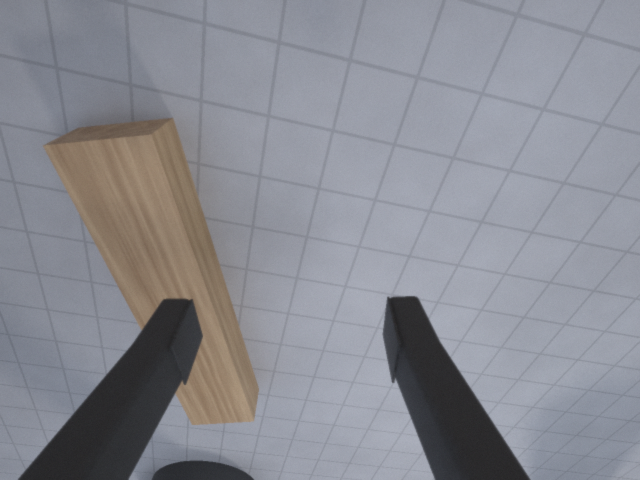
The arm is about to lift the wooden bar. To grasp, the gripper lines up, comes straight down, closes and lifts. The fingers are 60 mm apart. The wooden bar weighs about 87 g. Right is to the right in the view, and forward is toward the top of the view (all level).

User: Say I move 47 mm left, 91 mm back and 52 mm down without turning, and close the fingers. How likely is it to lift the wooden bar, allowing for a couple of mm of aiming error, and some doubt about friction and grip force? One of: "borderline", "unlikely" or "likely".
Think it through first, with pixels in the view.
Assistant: Open fingertips: (172, 365) and (275, 364)
Their height above the table: 7 mm
Way in: clear.
The fingers overlap it by 14 mm from their tips.
Width at the pads: 40 mm
Once gripped, the pads press on it about 5° from head-on.
Weight: about 87 g
Center of mass: (184, 305), 52 mm horizontally from the middle of where it's gripped
The pads can hold that.
Answer: likely
